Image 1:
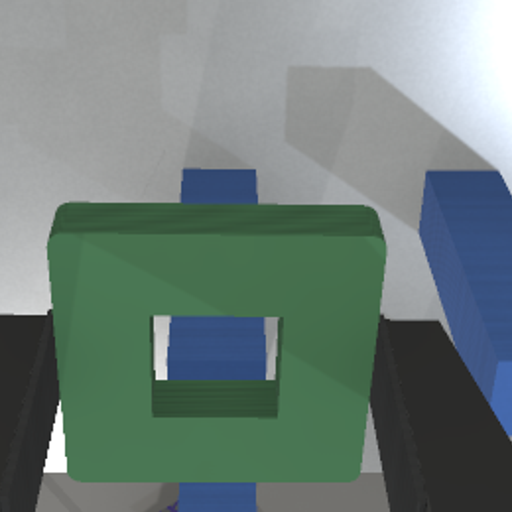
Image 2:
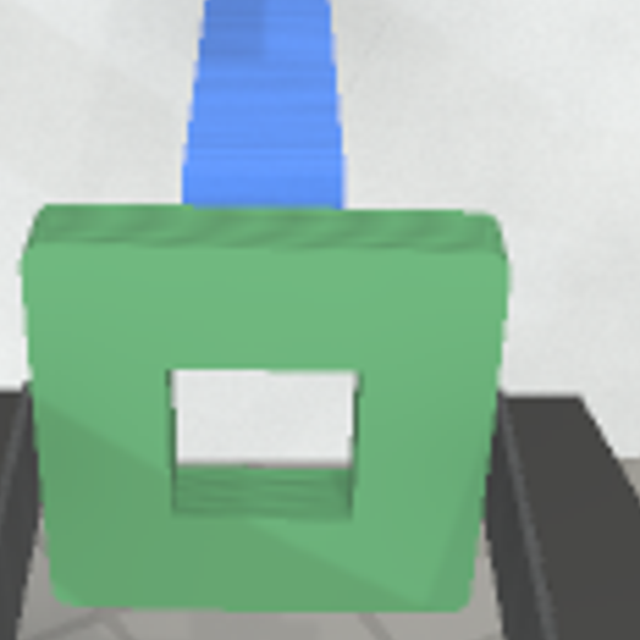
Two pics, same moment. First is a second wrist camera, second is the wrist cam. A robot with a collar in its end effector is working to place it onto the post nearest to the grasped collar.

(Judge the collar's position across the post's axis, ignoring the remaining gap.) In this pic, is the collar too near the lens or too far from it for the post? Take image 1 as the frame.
Too near
